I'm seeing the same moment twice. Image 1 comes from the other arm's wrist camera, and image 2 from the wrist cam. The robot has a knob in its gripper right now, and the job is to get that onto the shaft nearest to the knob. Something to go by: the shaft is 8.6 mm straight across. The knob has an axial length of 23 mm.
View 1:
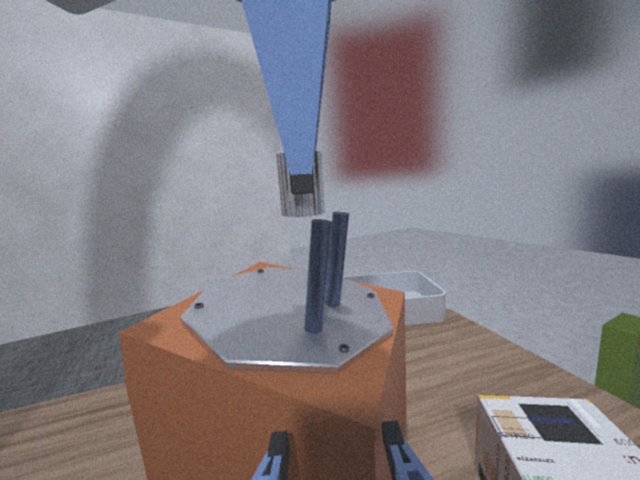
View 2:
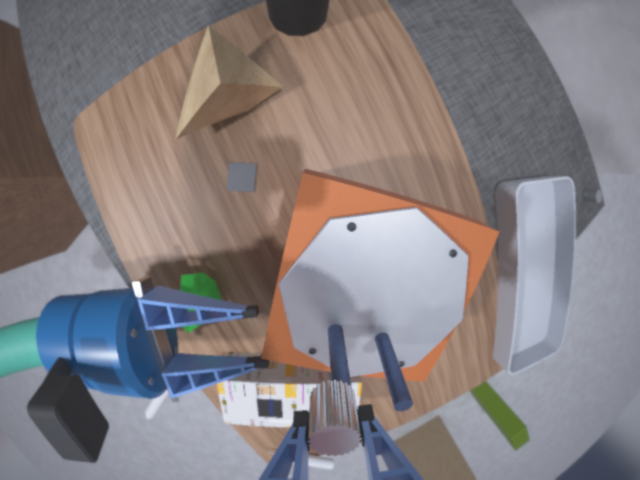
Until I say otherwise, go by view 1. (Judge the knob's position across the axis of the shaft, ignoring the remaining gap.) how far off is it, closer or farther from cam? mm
closer, 3.9 mm
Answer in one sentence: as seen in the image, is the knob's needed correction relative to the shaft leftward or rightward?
Its needed correction is rightward.
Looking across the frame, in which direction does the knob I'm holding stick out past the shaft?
To the left.
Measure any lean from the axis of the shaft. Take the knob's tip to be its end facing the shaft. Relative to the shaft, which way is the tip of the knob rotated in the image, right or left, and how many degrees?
Right, 8 degrees
